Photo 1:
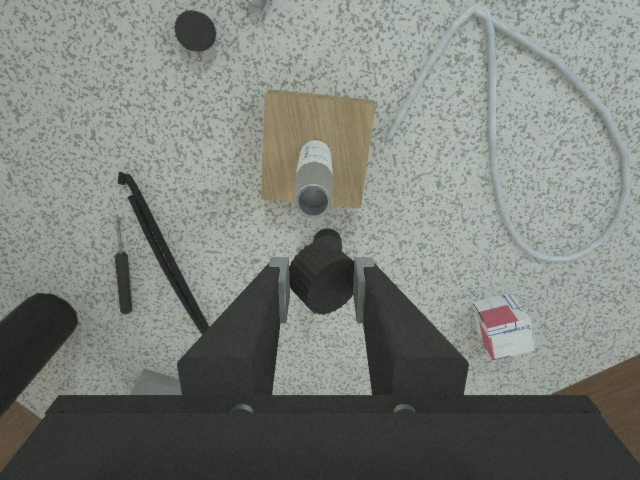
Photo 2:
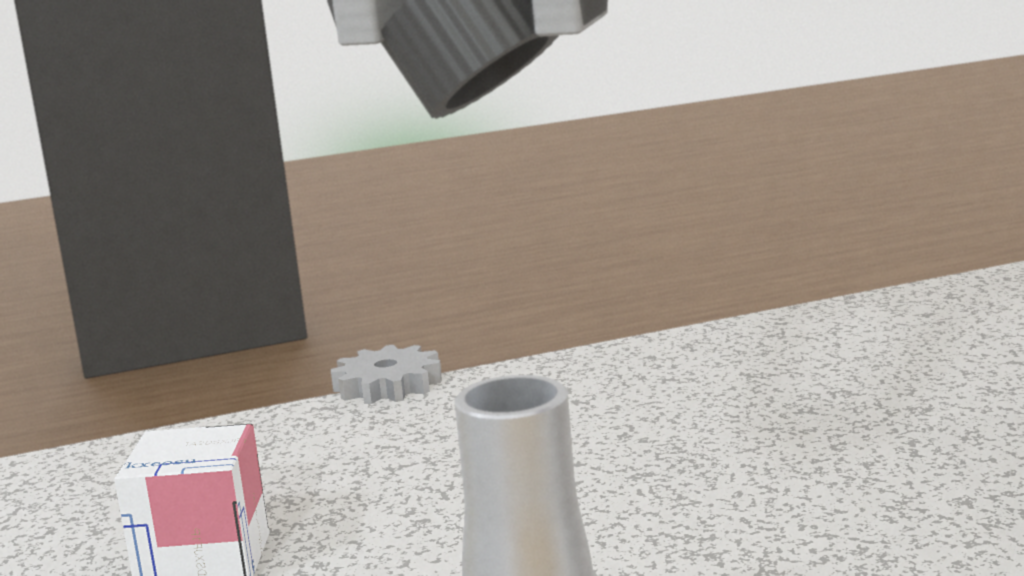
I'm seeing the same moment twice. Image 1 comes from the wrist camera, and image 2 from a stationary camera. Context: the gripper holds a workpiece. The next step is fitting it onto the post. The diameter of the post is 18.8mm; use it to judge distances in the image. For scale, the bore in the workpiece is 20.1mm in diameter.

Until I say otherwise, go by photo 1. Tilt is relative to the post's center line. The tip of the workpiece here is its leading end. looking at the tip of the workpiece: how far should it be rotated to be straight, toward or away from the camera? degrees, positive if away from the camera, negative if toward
+6°

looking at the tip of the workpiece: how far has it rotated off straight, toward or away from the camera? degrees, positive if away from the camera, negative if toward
-6°

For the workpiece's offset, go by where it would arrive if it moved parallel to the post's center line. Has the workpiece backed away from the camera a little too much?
Yes

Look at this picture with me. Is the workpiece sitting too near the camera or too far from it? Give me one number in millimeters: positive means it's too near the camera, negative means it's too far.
-10.3 mm

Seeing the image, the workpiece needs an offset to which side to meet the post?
The left

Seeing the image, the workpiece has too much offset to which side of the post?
The right

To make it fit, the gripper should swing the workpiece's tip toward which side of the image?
Right

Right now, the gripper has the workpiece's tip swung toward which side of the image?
Left
